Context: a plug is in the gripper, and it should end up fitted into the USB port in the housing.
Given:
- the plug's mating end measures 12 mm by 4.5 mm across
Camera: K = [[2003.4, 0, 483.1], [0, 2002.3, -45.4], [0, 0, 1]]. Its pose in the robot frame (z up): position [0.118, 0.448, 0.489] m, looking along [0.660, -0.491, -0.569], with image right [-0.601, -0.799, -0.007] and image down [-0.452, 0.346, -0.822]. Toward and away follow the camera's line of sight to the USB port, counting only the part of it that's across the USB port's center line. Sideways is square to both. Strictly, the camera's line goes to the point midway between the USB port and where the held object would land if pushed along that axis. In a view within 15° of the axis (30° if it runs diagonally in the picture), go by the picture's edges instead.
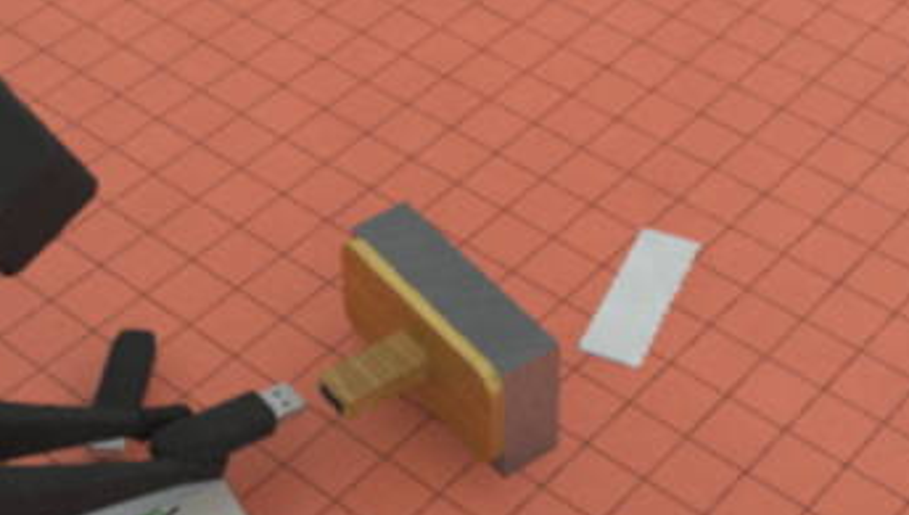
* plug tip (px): [295, 398]
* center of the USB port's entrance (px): [331, 398]
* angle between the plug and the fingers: 17 deg
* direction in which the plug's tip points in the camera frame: [0.76, -0.22, 0.61]
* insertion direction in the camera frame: [0.80, -0.35, 0.49]
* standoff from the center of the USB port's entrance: 4 mm
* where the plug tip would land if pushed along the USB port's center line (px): [306, 392]
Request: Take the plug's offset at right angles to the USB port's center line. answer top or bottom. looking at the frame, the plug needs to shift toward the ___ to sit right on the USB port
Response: bottom
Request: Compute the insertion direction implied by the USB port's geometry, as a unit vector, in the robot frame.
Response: [0.00, -1.00, 0.00]
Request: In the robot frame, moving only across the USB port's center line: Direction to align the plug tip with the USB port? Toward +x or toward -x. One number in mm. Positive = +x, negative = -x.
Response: -15
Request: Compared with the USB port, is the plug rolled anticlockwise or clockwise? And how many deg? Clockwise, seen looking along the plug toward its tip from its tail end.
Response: Unclear from this view: somewhere between 8 deg clockwise and 24 deg anticlockwise. A closer look or another angle would help.
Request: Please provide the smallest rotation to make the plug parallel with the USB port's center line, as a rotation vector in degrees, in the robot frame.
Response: [-10, 0, -2]
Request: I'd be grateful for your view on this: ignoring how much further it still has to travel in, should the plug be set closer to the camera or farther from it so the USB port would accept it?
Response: closer
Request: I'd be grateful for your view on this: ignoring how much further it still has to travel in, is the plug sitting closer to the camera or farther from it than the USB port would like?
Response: farther
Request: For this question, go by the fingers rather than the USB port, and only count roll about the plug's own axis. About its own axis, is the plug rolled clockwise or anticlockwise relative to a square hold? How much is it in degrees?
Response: Can't tell exactly from this view: probably between 5 deg clockwise and 28 deg anticlockwise. A closer look or another angle would help.
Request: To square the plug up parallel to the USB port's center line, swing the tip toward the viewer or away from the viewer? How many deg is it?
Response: 9 deg toward
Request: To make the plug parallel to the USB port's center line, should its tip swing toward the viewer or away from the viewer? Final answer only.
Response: toward
